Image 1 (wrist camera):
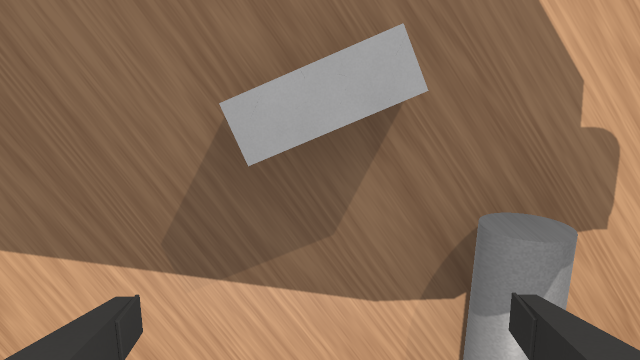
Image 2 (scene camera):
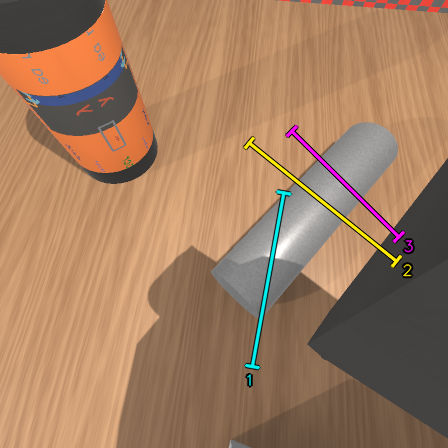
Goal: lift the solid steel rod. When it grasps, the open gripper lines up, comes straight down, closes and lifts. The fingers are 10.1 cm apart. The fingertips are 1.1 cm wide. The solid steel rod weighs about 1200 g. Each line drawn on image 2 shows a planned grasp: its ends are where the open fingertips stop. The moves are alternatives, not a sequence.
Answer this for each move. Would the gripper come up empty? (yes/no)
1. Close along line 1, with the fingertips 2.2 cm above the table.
yes
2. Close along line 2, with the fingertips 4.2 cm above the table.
yes
